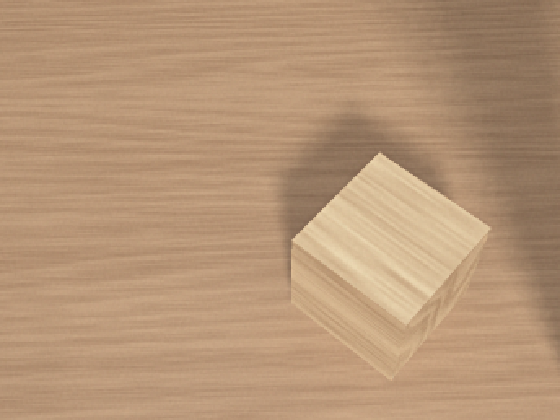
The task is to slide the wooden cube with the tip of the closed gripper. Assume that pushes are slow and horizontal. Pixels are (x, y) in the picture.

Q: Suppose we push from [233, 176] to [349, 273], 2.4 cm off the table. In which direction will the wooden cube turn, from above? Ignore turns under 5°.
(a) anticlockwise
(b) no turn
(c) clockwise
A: a
